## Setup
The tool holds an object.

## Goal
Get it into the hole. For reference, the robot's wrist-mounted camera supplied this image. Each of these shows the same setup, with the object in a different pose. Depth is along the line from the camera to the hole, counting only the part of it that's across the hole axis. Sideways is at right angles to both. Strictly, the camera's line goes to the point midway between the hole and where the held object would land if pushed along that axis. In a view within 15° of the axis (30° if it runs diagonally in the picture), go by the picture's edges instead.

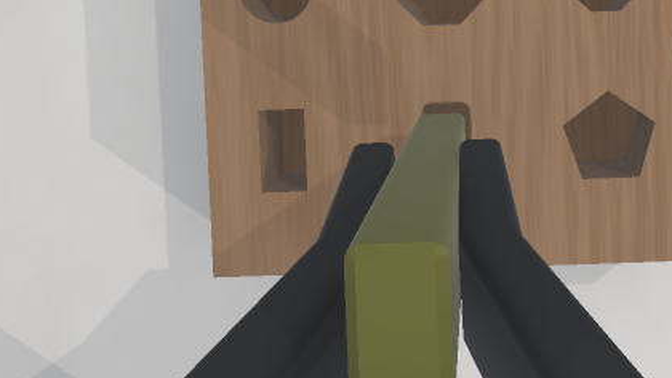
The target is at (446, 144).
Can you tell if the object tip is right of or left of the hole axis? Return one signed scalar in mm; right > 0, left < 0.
-0.3
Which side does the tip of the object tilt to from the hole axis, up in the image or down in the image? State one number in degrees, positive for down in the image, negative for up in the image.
0
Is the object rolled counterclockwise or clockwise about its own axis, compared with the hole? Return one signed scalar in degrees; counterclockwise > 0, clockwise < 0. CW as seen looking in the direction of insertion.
0
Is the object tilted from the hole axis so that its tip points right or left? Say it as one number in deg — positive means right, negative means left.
0
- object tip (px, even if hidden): (442, 154)
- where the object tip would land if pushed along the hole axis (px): (444, 145)

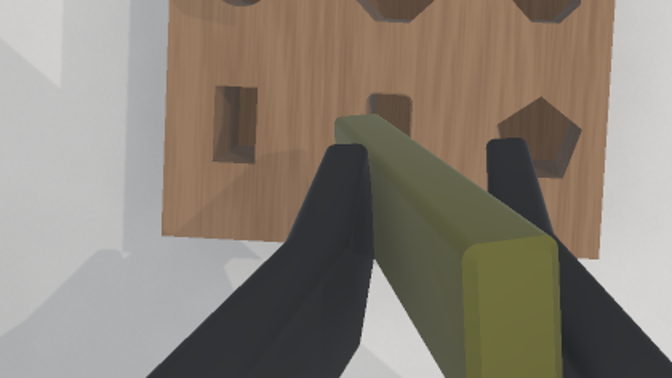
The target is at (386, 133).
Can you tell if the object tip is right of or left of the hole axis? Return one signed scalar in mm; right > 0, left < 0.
-2.9
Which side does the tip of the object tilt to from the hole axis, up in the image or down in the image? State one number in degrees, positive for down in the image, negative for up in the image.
+1
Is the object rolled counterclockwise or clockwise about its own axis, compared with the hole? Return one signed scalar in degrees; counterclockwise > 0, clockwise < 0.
+5
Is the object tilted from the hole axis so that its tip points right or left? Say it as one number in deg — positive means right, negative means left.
-17
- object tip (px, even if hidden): (358, 156)
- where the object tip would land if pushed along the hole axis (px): (374, 134)

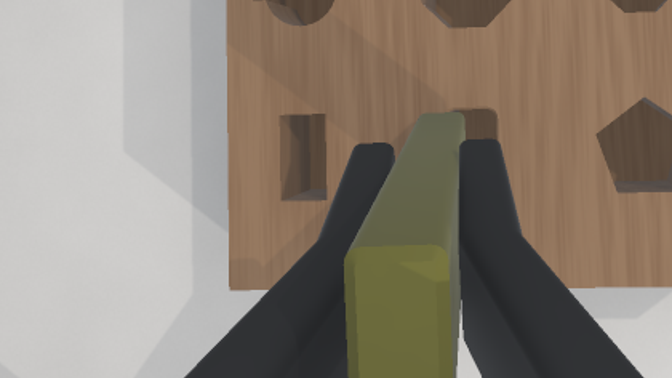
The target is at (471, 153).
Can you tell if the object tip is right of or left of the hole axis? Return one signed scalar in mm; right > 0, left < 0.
-5.9
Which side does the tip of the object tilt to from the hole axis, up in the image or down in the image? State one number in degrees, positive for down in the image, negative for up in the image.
-6
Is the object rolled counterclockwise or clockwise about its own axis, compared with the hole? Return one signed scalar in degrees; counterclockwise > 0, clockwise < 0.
0
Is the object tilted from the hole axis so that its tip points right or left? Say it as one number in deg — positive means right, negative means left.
-6
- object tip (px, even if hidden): (442, 153)
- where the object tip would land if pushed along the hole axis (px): (444, 152)

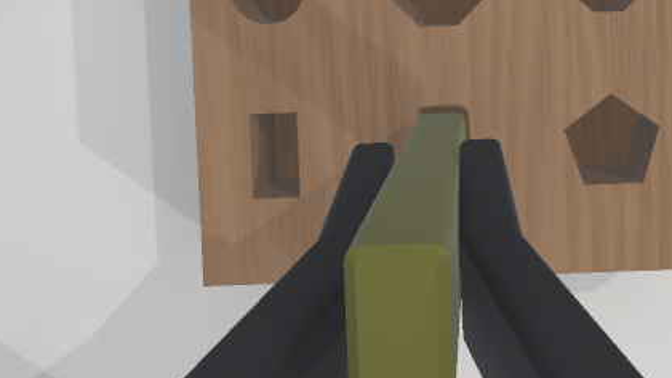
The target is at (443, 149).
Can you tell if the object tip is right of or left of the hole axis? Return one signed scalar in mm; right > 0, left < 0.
+0.1
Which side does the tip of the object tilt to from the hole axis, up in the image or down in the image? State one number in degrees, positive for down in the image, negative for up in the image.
0
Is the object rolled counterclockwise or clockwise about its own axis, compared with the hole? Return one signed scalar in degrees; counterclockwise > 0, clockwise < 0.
0
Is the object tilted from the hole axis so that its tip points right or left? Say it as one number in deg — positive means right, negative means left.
0
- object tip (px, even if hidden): (443, 154)
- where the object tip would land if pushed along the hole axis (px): (443, 149)

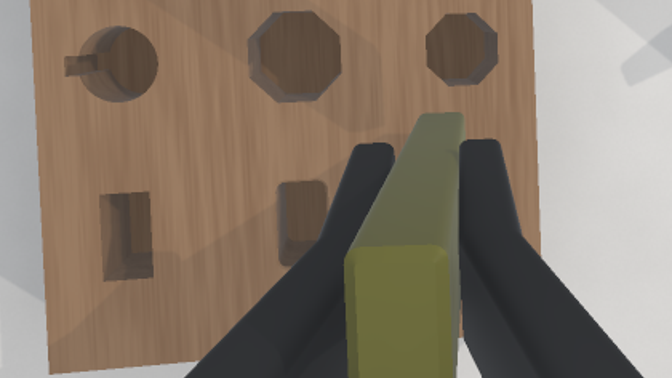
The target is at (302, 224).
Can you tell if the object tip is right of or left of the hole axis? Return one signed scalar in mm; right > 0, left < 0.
+30.2
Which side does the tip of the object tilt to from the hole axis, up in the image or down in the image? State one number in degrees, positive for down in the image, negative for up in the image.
-1
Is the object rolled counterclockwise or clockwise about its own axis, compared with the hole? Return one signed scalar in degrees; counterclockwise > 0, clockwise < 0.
0
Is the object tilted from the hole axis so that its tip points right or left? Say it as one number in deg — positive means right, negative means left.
+8
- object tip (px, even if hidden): (442, 153)
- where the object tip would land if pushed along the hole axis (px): (438, 146)

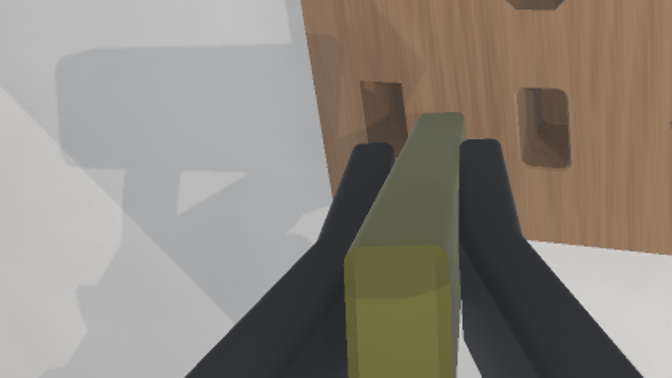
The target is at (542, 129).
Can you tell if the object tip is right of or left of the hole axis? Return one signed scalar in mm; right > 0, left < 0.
-15.4
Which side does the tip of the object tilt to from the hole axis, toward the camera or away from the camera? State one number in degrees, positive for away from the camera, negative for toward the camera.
+25
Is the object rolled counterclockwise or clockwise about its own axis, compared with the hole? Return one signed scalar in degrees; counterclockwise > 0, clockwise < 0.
0
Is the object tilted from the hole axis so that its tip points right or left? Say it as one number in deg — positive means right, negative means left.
-6
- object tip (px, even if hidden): (442, 153)
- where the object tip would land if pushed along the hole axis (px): (457, 133)
